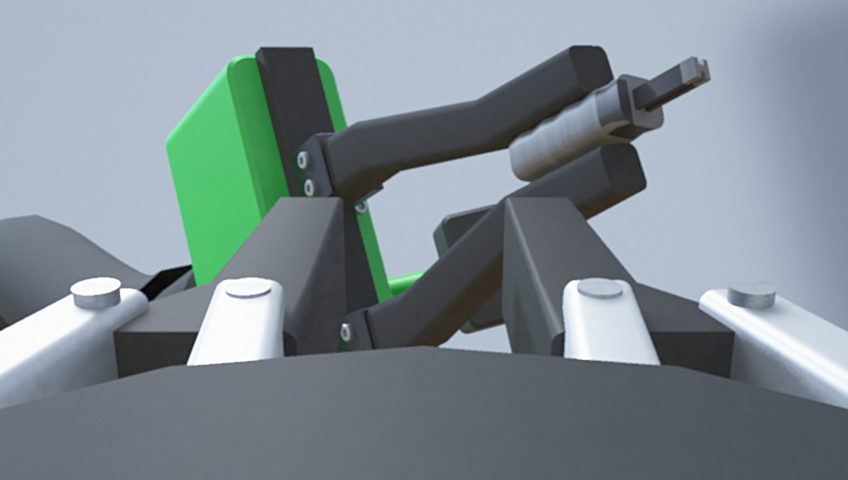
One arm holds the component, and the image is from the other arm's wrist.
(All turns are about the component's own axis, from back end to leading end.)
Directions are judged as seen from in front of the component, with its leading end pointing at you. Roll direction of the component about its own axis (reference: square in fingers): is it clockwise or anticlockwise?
Clockwise
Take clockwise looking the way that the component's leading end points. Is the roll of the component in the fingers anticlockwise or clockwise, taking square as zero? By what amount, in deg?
Anticlockwise, 12°
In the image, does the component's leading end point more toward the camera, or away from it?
Toward
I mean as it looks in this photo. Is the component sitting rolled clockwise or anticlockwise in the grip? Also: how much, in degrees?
Clockwise, 12°
